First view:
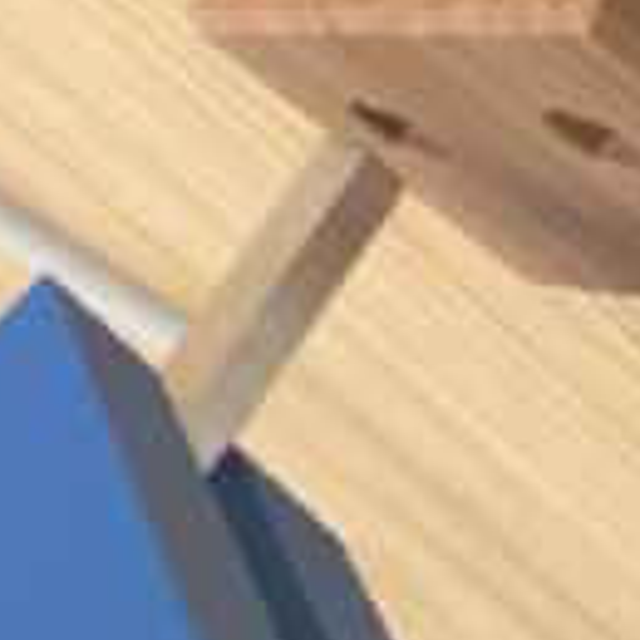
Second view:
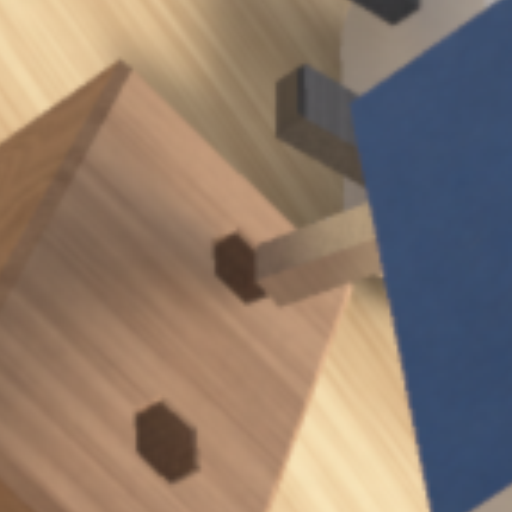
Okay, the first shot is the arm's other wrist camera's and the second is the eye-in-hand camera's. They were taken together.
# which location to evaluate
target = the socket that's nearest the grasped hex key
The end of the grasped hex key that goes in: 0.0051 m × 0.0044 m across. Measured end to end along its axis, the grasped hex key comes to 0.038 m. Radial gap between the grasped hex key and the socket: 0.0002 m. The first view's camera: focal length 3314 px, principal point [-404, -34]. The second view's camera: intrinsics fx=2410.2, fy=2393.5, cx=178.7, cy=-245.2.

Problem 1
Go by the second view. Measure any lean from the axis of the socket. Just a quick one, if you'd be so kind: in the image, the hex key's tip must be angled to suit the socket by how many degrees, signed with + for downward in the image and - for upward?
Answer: +8°

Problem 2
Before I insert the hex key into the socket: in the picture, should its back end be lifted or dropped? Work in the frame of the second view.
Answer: Lifted

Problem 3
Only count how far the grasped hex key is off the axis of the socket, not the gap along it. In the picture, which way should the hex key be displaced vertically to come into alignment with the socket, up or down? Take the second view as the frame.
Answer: Up

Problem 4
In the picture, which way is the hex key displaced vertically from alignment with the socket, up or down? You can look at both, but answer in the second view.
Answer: Down

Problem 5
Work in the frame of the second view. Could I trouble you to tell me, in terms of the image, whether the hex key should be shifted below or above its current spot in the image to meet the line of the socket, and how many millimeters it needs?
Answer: Above, 1.6 mm
